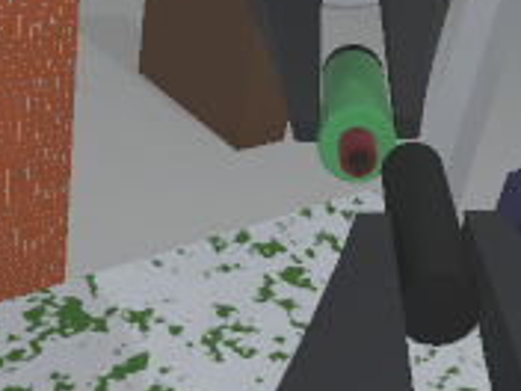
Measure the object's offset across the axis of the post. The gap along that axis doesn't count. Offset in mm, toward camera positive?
-1.5 mm
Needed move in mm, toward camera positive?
1.5 mm
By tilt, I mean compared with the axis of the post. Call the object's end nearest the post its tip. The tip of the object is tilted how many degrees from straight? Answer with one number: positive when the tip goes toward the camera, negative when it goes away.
+3°
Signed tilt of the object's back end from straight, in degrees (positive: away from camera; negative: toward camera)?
+3°
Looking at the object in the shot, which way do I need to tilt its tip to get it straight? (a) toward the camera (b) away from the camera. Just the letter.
b
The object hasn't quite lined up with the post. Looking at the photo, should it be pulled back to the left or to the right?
It should be pulled back to the left.
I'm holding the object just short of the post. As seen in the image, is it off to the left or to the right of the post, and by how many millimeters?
To the right, 9.1 mm
